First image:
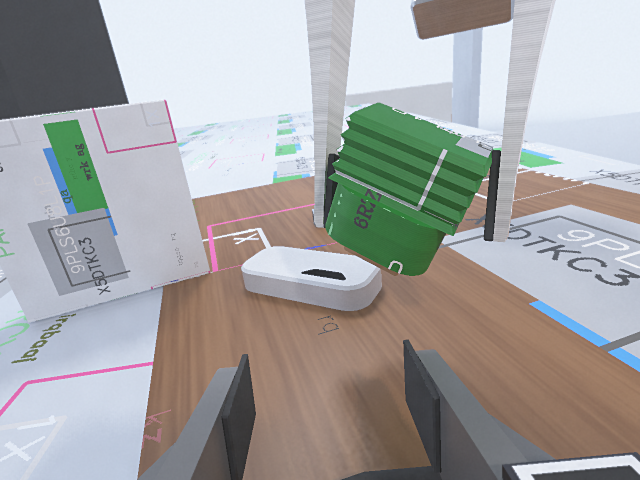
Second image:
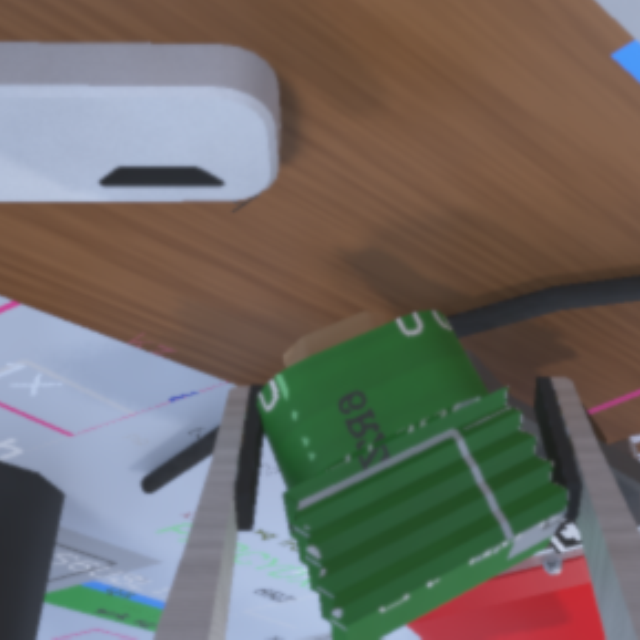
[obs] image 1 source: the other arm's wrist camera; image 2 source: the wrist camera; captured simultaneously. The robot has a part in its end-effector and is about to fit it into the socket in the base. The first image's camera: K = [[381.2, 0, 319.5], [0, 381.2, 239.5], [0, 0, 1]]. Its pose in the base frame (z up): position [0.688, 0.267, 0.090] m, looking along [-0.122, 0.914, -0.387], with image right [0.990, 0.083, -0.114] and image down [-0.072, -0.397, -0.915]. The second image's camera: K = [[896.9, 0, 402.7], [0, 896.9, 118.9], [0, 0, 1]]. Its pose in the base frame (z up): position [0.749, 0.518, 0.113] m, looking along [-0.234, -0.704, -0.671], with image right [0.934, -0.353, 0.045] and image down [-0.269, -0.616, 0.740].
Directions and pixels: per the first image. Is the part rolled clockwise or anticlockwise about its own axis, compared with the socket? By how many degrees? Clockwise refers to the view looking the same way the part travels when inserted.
1 degree anticlockwise

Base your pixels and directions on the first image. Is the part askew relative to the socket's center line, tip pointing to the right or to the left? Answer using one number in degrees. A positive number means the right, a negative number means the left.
-20

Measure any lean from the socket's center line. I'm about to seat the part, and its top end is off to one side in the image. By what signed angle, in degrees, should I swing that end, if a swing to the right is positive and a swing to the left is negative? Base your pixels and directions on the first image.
-20°

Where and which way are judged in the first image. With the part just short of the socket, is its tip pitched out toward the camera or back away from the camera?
Back away from the camera

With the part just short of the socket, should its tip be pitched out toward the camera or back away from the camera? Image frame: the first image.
Out toward the camera

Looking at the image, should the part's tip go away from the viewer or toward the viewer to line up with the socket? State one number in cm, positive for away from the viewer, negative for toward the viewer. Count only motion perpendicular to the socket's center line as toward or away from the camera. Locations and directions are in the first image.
+3.12
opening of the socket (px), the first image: (324, 273)
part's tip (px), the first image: (371, 260)
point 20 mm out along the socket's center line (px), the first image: (319, 231)
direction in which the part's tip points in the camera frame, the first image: [-0.24, 0.79, 0.56]
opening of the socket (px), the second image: (160, 176)
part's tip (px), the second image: (333, 329)
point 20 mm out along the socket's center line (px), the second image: (143, 273)
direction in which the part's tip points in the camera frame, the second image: [-0.44, -0.69, 0.57]
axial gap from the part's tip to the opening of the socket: 2.00 cm
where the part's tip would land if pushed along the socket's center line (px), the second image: (334, 237)
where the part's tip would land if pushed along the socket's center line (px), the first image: (374, 309)

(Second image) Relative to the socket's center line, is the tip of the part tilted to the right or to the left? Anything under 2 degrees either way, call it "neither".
left
